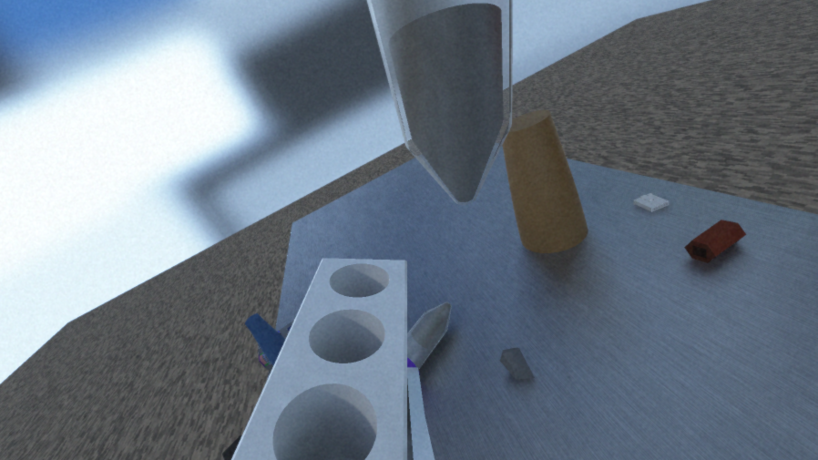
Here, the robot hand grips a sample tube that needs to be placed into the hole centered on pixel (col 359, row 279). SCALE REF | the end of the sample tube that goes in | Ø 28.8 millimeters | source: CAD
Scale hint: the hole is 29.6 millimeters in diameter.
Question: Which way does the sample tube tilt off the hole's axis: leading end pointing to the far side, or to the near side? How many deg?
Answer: Far side, 21.5°
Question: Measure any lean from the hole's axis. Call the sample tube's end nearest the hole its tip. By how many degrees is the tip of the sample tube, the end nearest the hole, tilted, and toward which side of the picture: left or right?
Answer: 14.3° to the right
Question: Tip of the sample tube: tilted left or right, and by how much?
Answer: Right by 14.3°
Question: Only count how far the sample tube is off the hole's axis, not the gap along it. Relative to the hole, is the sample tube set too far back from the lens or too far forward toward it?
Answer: Too far forward toward the lens, 30.0 mm.
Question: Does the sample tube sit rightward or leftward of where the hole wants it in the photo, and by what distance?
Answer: Rightward, 40.8 mm
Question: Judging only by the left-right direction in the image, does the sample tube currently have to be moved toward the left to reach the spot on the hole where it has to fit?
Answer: Yes
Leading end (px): (464, 197)
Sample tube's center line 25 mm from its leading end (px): (456, 130)
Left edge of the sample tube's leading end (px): (453, 199)
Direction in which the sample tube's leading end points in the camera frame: [0.28, 0.64, 0.71]
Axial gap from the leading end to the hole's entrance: 53.5 mm
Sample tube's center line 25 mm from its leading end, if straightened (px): (474, 117)
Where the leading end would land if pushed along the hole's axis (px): (450, 323)
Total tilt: 25.6°
